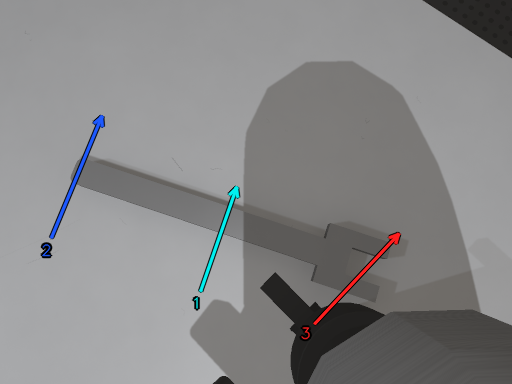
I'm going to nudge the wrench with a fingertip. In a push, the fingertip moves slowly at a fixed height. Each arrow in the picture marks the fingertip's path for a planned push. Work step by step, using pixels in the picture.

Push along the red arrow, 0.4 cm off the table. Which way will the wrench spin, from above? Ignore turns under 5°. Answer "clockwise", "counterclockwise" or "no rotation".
Center of mass: (239, 224)
Path: (315, 323) to (398, 234)
Looking along the push, its line passes 9.4 cm right of the center of mass.
Pushing on the right turns it counterclockwise.
Answer: counterclockwise
